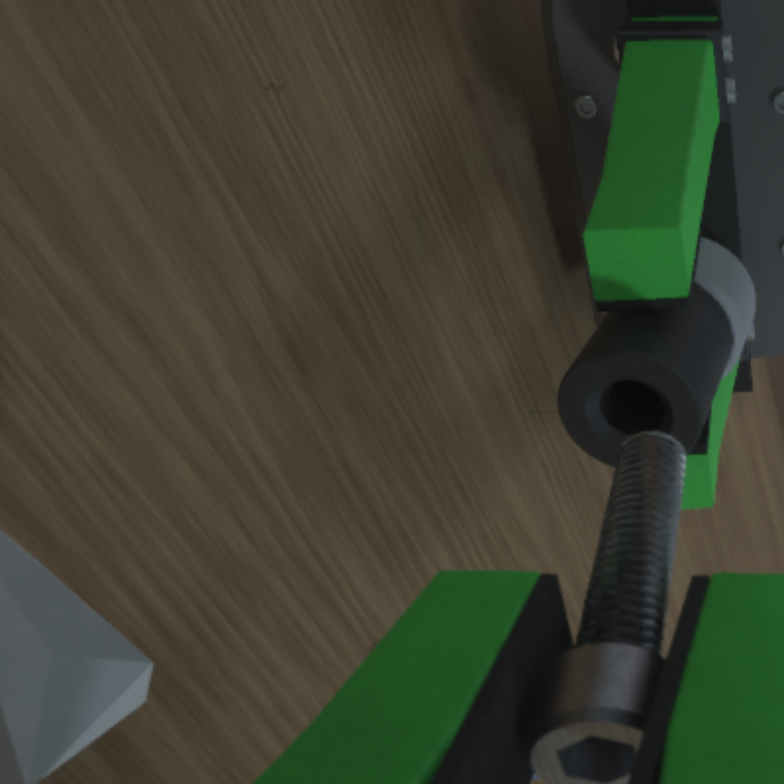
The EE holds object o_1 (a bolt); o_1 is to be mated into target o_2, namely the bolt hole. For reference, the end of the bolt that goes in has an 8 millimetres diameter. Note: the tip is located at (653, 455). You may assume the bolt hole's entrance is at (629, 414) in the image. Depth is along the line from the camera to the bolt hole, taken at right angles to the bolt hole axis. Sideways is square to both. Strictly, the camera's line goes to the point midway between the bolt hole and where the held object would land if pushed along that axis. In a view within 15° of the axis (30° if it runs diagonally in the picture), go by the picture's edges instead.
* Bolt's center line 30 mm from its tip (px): (615, 666)
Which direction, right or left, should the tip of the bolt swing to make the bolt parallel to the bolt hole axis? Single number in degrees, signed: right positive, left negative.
9
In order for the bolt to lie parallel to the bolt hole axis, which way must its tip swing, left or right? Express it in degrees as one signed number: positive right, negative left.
9
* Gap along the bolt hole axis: 1.15 cm
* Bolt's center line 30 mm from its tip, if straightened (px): (571, 641)
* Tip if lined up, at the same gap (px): (603, 463)
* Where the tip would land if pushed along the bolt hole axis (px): (675, 405)
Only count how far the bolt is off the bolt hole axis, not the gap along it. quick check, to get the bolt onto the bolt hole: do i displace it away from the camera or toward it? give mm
away from the camera, 4.0 mm
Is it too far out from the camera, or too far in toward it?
Too far in toward the camera, 4.0 mm.
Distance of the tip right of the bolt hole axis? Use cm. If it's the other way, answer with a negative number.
0.47
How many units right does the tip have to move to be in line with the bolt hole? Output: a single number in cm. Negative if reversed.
-0.47
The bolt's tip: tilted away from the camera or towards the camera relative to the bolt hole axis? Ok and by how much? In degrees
Towards, 3 degrees
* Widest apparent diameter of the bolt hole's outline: 68 px
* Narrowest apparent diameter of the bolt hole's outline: 54 px
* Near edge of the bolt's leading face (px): (664, 432)
